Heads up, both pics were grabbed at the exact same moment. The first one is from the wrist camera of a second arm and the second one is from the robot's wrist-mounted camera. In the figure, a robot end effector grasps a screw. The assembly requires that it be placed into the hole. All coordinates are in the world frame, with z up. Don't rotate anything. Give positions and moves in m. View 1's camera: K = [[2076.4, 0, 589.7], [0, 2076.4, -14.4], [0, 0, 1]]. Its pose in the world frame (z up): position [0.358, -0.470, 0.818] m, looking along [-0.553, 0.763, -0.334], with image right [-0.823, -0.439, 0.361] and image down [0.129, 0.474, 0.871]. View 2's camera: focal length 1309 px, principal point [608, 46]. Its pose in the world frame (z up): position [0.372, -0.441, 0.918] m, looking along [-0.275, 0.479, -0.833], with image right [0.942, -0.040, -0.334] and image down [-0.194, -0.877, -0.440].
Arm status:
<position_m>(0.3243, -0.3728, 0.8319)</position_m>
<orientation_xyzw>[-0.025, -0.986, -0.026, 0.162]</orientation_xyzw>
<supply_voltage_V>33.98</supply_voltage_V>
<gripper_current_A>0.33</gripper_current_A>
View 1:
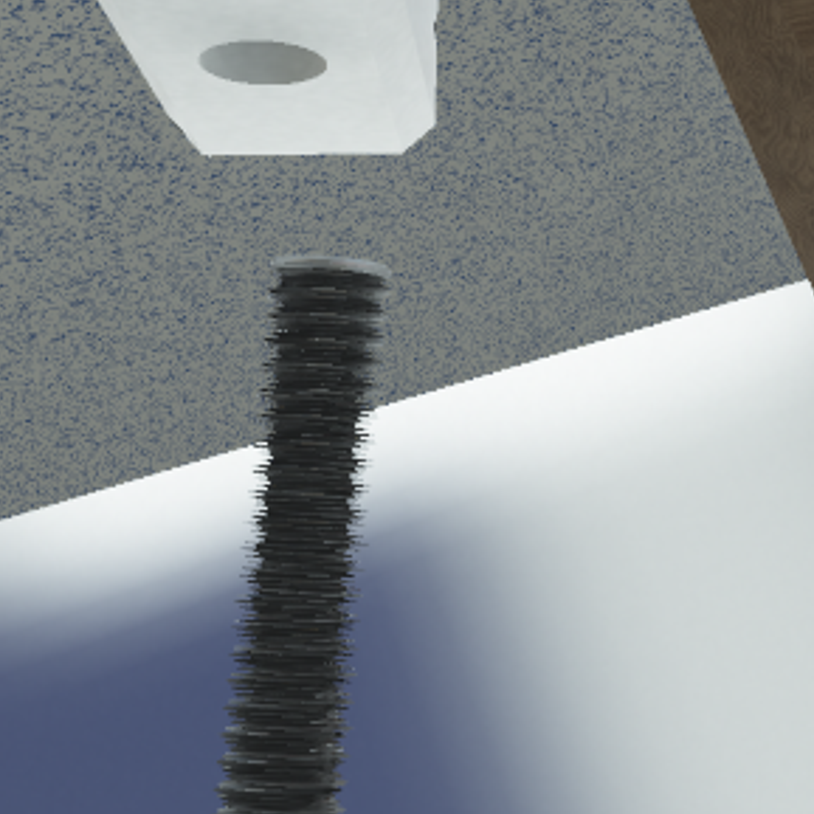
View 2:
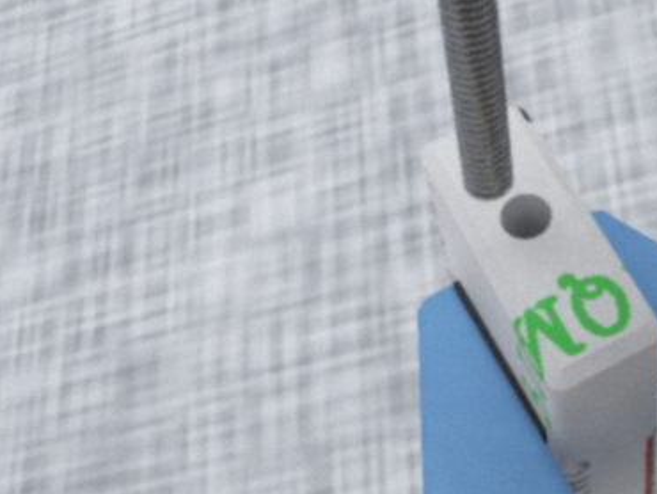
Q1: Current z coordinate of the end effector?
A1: 0.8319 m

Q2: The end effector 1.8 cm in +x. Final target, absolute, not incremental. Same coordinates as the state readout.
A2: (0.3423, -0.3728, 0.8319)

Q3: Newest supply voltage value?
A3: 33.98 V
